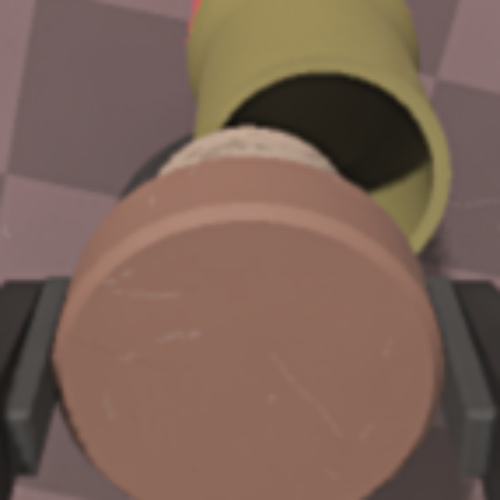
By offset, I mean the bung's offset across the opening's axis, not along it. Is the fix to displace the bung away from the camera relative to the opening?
No
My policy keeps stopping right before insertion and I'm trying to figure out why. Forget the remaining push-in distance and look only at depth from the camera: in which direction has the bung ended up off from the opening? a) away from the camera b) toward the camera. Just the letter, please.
a
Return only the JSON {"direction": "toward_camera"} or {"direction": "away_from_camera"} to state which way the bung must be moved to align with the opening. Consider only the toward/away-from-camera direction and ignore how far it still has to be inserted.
{"direction": "toward_camera"}
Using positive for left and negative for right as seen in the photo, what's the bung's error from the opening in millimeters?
+8.0 mm
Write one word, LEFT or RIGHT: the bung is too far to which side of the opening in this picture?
LEFT
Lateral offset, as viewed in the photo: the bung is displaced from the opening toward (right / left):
Left
